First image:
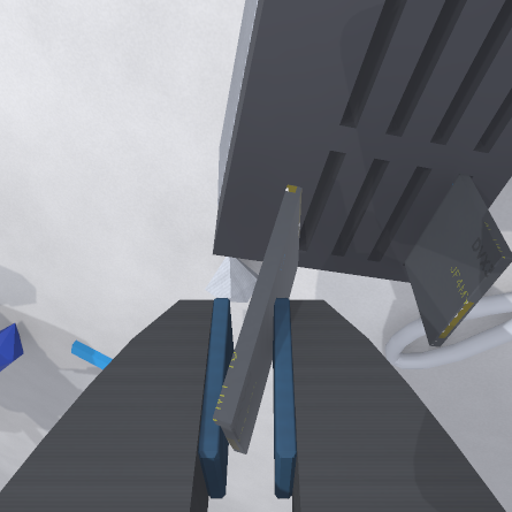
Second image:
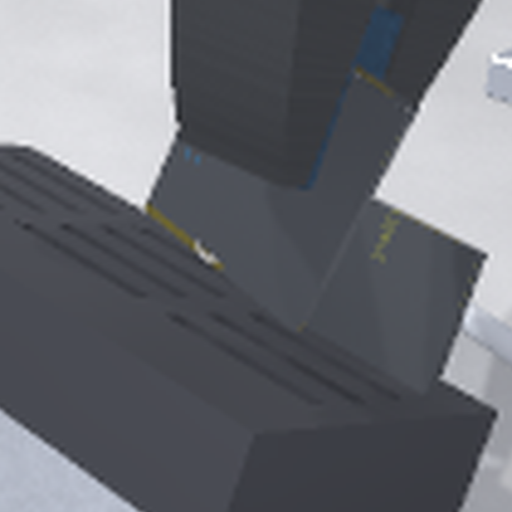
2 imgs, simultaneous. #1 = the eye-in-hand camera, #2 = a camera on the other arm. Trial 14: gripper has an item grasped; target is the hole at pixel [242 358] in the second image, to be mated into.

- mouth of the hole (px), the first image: (317, 205)
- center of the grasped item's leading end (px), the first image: (293, 229)
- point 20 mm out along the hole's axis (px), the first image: (328, 291)
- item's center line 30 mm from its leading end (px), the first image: (237, 423)
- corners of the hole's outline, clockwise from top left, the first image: (330, 150), (346, 153), (307, 251), (293, 249)
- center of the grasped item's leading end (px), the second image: (222, 268)
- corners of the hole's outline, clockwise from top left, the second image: (165, 315), (180, 315), (326, 404), (311, 405)
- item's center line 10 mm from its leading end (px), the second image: (253, 203)
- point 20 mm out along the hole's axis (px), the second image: (296, 203)
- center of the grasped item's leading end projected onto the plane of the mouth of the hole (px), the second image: (194, 349)
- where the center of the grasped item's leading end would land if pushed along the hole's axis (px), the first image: (291, 189)
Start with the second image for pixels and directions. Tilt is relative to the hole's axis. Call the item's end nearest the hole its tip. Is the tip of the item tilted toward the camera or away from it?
away
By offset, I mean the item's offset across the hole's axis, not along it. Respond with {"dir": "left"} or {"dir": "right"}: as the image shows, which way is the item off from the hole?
{"dir": "left"}
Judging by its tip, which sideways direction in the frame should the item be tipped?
Right
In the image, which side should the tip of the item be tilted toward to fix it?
Right
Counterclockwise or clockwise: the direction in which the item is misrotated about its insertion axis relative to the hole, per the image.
counterclockwise
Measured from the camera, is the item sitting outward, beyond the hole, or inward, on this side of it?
Inward
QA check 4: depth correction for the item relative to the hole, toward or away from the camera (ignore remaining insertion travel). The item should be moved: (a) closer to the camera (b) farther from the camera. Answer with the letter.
b
